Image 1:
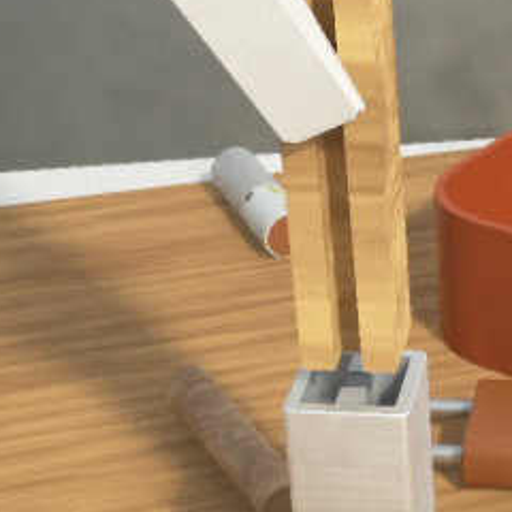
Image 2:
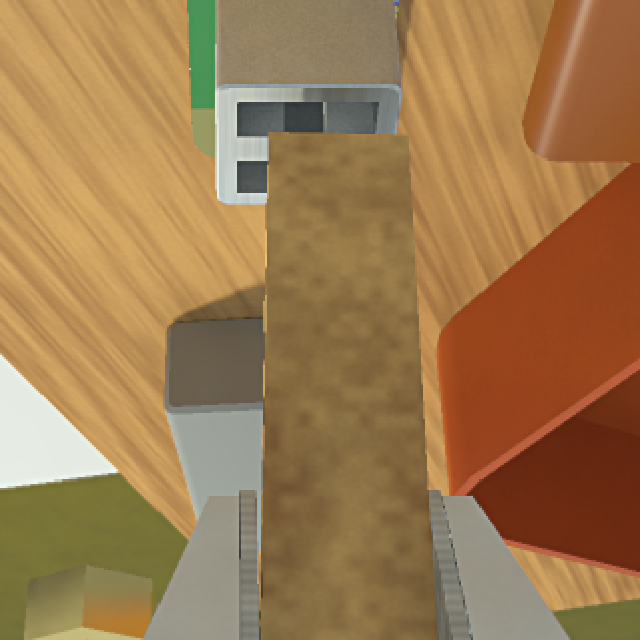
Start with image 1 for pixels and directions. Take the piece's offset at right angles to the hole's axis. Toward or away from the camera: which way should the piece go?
Toward the camera

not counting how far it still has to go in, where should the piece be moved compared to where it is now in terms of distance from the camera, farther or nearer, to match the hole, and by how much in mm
nearer, 3.5 mm

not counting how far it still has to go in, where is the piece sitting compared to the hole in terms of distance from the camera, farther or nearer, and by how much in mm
farther, 3.5 mm

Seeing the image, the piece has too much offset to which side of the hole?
The right
